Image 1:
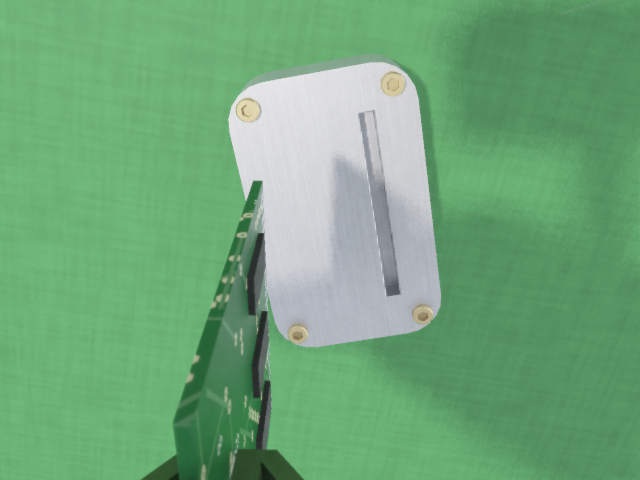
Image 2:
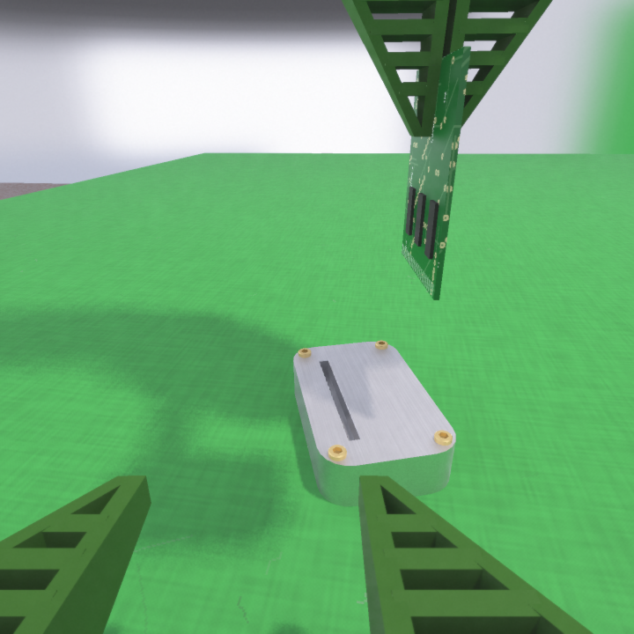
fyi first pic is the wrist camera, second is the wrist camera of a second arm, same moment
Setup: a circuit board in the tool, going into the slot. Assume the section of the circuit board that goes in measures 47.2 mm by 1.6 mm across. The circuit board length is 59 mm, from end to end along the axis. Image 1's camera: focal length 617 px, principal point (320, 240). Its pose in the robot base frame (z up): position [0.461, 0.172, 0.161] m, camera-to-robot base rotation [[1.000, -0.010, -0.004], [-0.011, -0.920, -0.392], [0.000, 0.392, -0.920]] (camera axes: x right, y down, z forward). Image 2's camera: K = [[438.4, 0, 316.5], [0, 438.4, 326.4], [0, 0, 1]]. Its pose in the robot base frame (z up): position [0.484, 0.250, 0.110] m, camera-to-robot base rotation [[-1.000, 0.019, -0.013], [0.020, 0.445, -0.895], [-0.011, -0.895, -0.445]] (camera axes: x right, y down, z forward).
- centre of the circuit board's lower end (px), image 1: (263, 303)
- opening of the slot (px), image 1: (380, 209)
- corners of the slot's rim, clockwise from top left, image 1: (358, 113), (374, 111), (400, 295), (386, 297)
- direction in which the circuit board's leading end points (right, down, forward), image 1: [0.01, -0.42, 0.91]
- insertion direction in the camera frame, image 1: [0.00, -0.39, 0.92]
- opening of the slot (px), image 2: (337, 394)
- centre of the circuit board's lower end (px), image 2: (417, 273)
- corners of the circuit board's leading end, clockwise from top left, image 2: (401, 254), (406, 254), (438, 300), (433, 300)
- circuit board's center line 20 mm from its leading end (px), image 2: (423, 210)
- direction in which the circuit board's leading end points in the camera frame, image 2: [0.00, 0.91, 0.42]
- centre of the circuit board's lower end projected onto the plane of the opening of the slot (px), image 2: (406, 391)
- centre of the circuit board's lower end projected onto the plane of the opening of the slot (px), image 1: (278, 214)
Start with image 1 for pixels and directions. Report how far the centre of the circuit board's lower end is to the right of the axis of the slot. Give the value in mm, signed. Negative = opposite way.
-25
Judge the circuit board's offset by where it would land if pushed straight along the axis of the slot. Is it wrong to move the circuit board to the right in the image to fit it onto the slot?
No
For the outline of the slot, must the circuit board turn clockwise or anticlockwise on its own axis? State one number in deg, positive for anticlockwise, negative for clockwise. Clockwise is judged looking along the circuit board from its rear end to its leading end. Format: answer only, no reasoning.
10
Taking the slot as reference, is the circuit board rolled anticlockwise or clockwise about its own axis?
clockwise
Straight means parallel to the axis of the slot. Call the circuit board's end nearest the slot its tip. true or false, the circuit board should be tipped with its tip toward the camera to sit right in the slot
false
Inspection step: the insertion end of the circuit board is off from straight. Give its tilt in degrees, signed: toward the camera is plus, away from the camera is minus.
2°
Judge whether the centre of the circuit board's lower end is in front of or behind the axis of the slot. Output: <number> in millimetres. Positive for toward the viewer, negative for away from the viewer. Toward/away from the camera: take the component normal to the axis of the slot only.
0
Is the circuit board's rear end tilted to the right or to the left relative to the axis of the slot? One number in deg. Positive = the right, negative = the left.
-1
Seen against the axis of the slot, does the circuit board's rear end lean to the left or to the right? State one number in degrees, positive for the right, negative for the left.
-1
